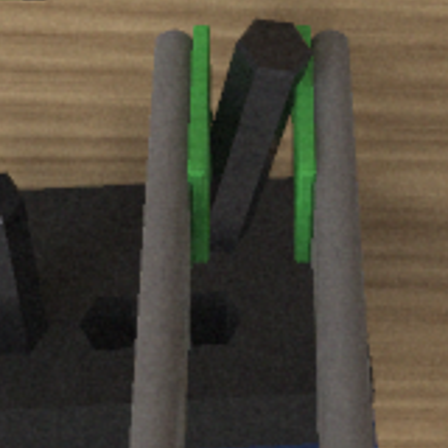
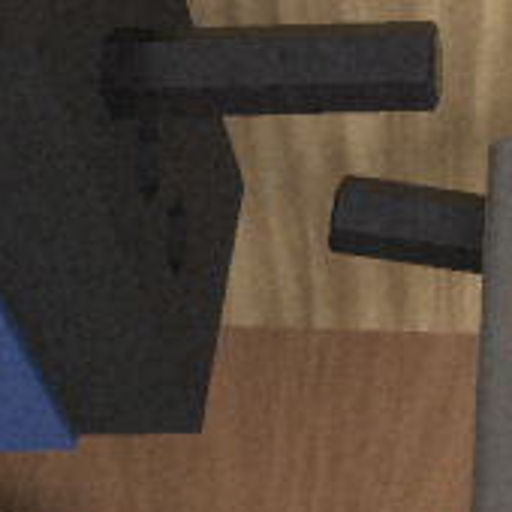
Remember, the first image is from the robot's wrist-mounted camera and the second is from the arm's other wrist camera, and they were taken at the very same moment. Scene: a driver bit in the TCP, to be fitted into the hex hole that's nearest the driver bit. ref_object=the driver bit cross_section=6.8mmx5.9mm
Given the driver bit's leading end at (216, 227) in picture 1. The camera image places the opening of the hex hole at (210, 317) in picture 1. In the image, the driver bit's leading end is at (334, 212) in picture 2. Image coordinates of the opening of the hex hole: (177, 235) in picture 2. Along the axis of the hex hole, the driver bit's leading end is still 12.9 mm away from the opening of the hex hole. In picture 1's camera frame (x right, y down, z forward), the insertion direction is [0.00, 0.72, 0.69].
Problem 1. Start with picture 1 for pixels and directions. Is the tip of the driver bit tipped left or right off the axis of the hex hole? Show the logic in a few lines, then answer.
Tip at (216, 227)
30 mm back along its center line: (270, 61)
If it were straight, that would be at (210, 36)
The difference has a component of 58.3 px right
At about 11.29 px/mm, that's 58.3 / 11.29 = 5.2 mm
Its back end leans asin(5.2 / 30) = 10° that way, so its tip points left
So: left
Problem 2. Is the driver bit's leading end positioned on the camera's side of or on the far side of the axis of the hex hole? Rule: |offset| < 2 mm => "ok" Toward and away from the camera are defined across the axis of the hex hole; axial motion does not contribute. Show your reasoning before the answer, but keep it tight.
Picture 1: tip at (216, 227), hex hole at (210, 317)
Picture 2: tip at (334, 212), hex hole at (177, 235)
Let g be the gap along the axis, d the offset away from picture 1's camera, and s the offset to the right in picture 1
s ≈ 1.0 mm
In picture 1 it looks 8.9 mm out along the axis: 0.5 g + 0.86 d = 8.9
In picture 2 it looks 13.1 mm out along the axis: 0.96 g + 0.16 d + 0.22 s = 13.1
Solving: g = 12.9 mm, d = 2.8 mm
So: far side
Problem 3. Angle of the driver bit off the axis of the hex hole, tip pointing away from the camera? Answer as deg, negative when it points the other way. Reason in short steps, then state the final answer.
Tip at (216, 227)
30 mm back along its center line: (270, 61)
If it were straight, that would be at (210, 36)
The difference has a component of 22.5 px towards the camera
At about 8.67 px/mm, that's 22.5 / 8.67 = 2.6 mm
Its back end leans asin(2.6 / 30) = 5° that way, so its tip points away from the camera
So: 5
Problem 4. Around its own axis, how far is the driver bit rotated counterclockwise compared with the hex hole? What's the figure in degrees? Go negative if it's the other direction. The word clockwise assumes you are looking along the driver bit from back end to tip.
-3
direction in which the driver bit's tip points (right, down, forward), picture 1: [-0.18, 0.66, 0.73]
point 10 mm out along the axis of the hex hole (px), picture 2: (294, 232)
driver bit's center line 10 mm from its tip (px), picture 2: (450, 229)
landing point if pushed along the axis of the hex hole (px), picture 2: (185, 215)
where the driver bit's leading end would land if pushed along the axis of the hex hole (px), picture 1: (218, 294)
